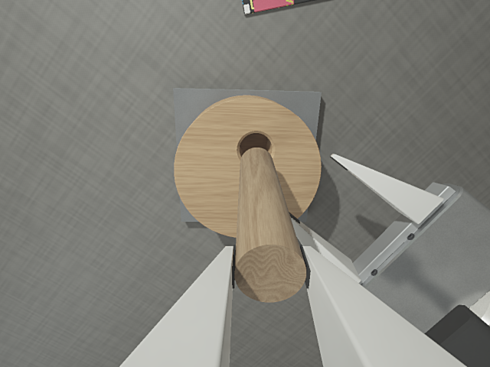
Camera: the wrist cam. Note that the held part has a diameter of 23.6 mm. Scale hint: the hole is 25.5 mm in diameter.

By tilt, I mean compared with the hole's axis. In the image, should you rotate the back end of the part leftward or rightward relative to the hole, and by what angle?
Rightward, 2.7°
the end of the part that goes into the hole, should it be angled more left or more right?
left
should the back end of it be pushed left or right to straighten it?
right
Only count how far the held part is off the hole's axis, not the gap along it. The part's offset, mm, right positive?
-2.4 mm
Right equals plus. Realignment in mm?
2.4 mm
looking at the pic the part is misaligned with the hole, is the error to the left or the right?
to the left
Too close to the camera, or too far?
Too far.
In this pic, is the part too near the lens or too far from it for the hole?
Too far
